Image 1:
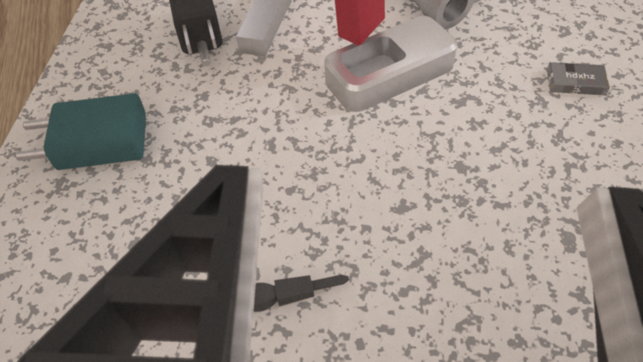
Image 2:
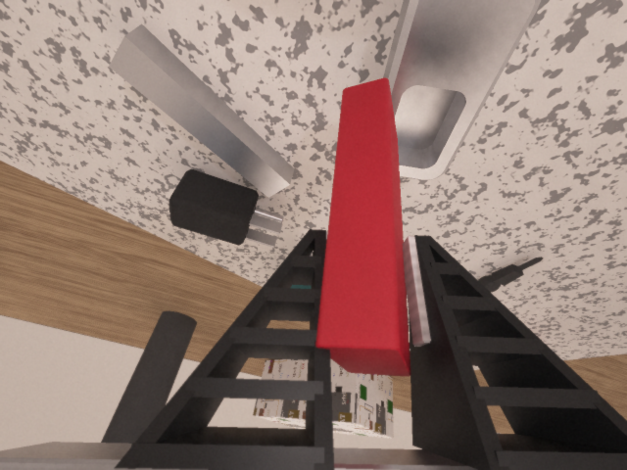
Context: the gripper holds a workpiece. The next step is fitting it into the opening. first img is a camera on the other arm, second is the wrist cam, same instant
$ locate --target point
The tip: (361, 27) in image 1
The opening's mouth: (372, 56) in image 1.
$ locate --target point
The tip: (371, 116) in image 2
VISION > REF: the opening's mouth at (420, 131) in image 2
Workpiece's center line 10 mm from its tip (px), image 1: (360, 11)
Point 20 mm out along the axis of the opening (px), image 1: (373, 22)
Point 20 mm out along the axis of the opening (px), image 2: (425, 170)
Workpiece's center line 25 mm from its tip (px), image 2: (370, 173)
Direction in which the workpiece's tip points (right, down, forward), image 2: [0.11, -0.83, 0.54]
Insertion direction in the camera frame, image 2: [0.14, -0.78, 0.61]
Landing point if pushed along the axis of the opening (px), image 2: (372, 110)
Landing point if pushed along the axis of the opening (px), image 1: (361, 32)
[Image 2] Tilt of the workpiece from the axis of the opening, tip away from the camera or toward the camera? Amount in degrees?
Toward, 5 degrees
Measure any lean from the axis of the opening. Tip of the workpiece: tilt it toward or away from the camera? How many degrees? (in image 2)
Away, 5°
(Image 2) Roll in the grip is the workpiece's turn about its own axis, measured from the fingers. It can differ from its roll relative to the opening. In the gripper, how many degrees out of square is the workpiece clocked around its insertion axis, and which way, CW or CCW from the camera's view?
24° CCW
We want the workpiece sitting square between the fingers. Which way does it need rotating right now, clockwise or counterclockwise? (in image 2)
It needs rotating clockwise, by 24°.
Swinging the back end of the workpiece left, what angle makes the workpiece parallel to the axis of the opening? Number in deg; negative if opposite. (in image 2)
0
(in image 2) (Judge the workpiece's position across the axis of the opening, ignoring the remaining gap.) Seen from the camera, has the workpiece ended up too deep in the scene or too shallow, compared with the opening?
Too shallow
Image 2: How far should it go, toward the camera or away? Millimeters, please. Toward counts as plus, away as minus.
-10.3 mm
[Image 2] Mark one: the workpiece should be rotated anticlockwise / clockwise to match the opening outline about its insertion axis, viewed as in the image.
clockwise
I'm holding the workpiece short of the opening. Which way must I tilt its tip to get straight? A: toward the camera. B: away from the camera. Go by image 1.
A
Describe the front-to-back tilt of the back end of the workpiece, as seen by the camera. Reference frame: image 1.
Leaning toward the camera
